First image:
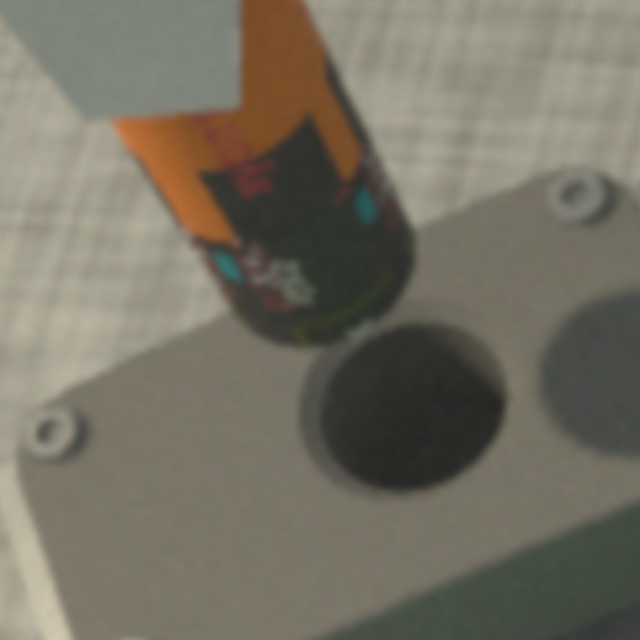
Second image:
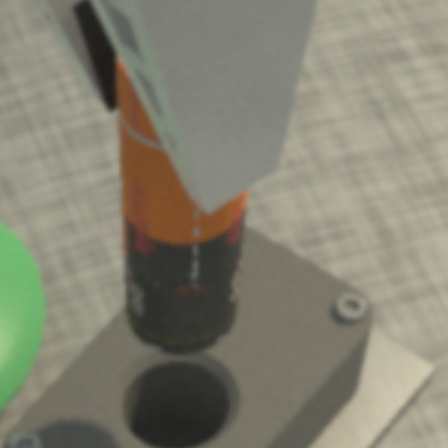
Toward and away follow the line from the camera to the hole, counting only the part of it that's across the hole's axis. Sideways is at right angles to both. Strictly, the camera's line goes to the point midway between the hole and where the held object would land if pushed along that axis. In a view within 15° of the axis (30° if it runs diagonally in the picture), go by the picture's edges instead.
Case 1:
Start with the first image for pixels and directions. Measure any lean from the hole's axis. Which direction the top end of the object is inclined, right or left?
It is inclined to the right.

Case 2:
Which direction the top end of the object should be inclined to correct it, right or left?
It should be inclined to the left.

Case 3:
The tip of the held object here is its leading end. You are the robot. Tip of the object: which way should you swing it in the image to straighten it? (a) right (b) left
a

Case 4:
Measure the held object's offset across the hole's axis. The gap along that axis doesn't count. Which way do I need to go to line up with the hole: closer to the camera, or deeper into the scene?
Closer to the camera.

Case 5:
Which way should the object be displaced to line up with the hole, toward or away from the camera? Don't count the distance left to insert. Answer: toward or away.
toward
